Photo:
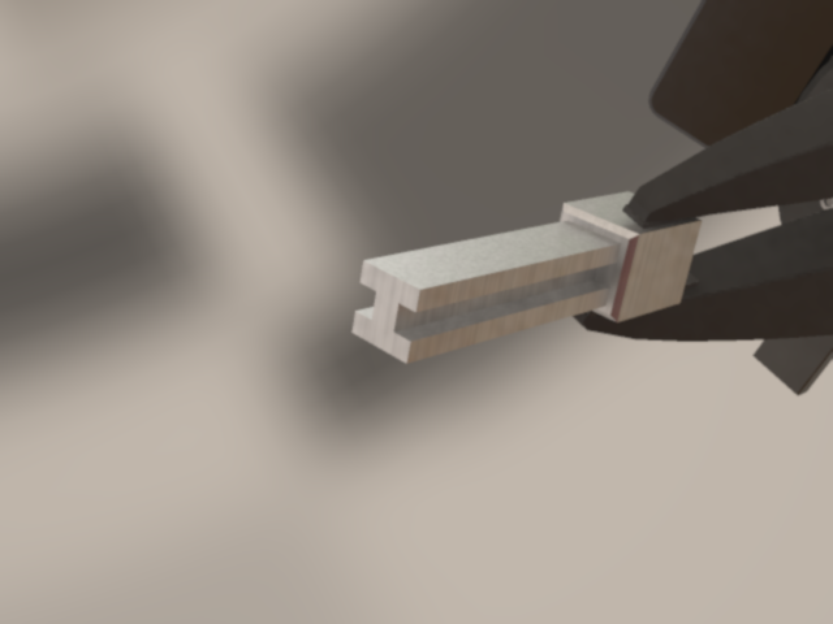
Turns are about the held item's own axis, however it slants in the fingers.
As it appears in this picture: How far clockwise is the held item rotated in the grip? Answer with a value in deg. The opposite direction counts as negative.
-18
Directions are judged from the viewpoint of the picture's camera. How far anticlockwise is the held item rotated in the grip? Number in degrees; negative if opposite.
18
